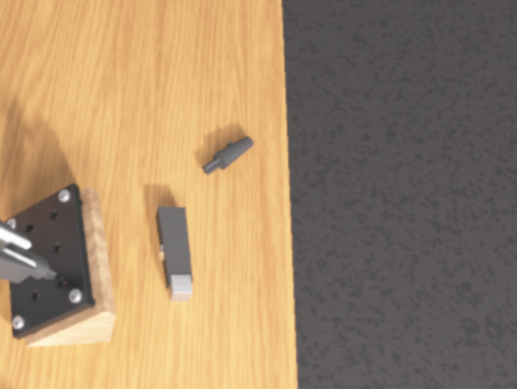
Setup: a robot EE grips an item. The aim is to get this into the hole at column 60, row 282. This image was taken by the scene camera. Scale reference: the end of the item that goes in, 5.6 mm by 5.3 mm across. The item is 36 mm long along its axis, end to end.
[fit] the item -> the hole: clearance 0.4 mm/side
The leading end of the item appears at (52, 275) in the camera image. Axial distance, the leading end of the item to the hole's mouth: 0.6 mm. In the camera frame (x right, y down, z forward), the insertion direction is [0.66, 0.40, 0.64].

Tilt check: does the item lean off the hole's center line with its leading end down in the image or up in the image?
Down
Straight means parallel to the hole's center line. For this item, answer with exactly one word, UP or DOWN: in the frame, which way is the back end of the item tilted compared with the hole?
UP
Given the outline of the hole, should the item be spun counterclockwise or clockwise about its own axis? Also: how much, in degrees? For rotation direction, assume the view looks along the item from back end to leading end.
Hard to tell from this view: somewhere between 35.0° clockwise and 1.0° counterclockwise. I'd look again from closer, or from another side.
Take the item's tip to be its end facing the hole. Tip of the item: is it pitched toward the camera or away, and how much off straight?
Away, 9.2°
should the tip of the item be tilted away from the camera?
no
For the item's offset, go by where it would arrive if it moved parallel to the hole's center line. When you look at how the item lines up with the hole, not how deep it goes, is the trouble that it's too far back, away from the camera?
Yes
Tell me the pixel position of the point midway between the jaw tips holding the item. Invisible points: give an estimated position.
(24, 260)
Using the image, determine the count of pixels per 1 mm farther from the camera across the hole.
1.5
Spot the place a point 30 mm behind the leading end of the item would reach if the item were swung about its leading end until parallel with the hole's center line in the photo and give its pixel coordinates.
(8, 254)
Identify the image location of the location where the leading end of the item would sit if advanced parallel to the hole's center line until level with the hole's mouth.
(53, 275)
